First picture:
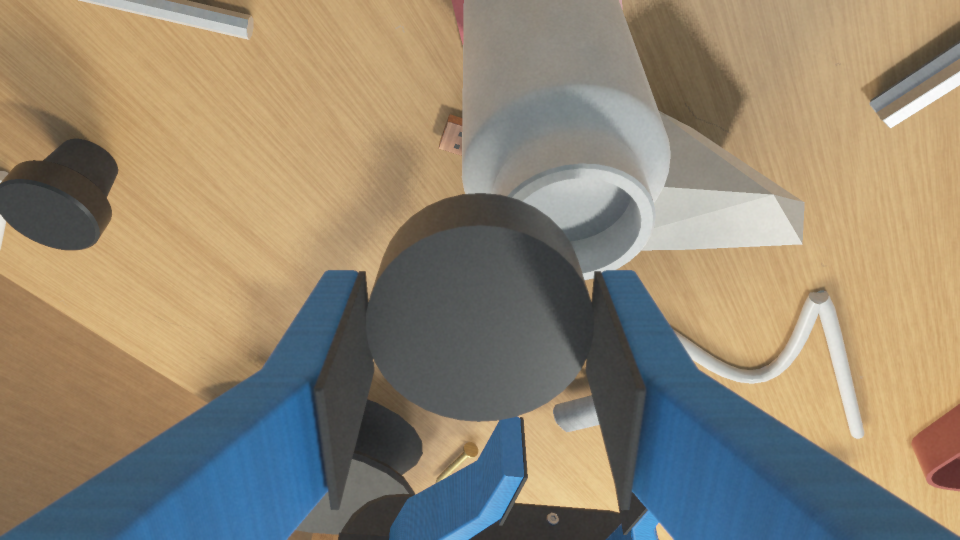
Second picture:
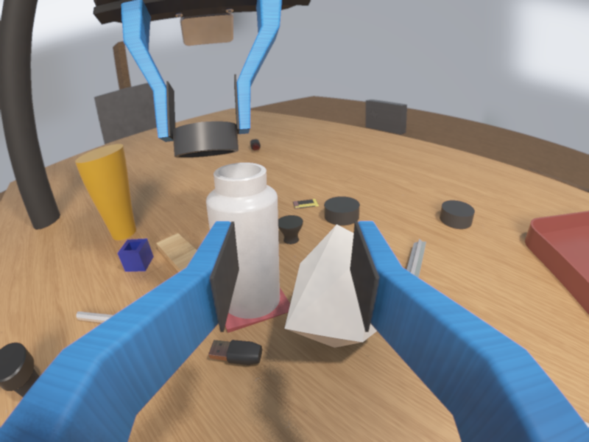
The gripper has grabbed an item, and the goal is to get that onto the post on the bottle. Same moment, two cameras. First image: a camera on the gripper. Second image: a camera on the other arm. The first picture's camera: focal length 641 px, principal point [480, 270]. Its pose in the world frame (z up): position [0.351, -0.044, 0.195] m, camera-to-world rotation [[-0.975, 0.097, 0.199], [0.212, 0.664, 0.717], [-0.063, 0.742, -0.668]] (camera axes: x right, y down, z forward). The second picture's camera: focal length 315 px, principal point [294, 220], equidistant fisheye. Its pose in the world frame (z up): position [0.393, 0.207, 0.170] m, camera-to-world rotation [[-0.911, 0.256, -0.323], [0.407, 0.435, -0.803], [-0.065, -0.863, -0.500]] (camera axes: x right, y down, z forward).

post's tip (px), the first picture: [574, 230]
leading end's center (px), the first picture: [479, 288]
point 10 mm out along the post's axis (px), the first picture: [580, 269]
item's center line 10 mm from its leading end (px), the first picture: [479, 316]
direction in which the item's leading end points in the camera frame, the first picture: [0.00, -0.44, 0.90]
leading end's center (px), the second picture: [206, 153]
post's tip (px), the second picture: [239, 170]
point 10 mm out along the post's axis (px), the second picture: [238, 153]
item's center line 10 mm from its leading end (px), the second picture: [205, 136]
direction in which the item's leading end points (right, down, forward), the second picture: [0.08, 0.99, 0.14]
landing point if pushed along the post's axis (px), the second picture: [208, 174]
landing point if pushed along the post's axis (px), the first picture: [479, 240]
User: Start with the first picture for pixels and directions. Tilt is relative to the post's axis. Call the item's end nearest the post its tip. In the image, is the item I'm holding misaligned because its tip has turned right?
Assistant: No
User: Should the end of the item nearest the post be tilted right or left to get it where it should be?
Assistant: right
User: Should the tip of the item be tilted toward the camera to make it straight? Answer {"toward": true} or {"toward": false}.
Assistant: {"toward": true}
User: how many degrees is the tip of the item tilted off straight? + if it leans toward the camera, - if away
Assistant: -21°
